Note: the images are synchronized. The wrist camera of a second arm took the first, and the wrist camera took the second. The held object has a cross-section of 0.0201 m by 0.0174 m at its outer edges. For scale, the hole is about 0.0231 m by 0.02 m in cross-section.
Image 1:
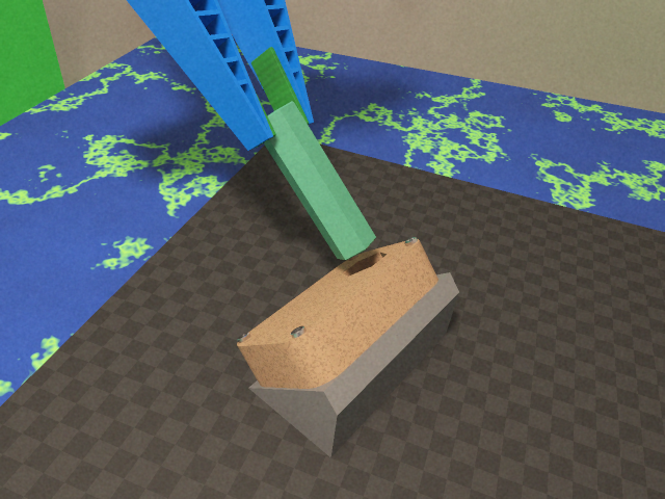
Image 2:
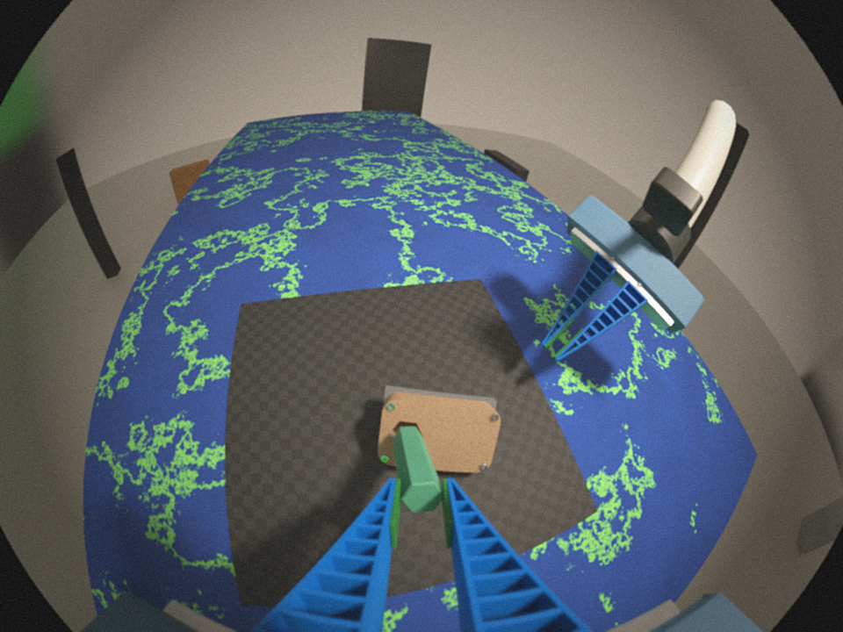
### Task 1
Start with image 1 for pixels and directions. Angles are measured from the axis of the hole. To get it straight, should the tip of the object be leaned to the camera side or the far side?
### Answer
Lean it 4° to the camera side.

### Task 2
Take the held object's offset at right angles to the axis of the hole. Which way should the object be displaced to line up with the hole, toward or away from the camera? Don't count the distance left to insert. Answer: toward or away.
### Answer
away

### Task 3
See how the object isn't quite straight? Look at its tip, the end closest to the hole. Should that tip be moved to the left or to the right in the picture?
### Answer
Left

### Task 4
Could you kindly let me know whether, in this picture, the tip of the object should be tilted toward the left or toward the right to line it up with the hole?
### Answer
The tip should be tilted toward the left.
